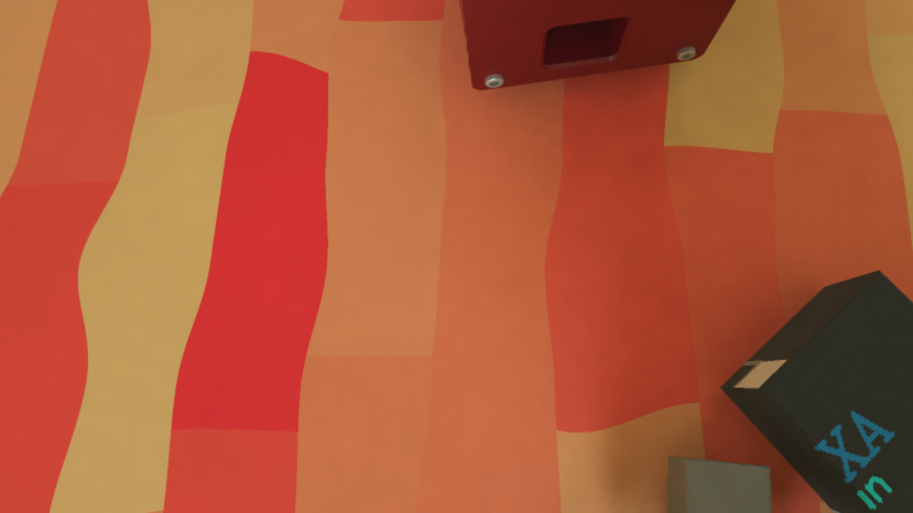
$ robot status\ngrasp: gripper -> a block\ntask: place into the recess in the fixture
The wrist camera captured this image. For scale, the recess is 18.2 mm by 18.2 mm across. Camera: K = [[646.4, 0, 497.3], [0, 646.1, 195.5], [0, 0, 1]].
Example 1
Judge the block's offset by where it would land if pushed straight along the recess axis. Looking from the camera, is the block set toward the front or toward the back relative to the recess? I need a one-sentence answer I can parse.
It is set toward the back.
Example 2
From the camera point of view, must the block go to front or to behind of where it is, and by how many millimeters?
To front, 10.8 mm
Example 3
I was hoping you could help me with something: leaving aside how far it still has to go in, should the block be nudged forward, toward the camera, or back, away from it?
forward
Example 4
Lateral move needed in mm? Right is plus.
-8.2 mm
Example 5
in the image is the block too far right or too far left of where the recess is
too far right
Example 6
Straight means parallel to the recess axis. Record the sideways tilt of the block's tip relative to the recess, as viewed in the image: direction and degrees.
Right, 12.4°
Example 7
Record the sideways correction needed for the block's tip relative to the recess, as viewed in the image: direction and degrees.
Left, 12.4°
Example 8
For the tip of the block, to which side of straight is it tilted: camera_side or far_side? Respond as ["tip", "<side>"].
["tip", "far_side"]
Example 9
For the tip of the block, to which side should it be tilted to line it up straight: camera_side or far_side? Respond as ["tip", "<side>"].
["tip", "camera_side"]
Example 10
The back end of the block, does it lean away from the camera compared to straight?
No
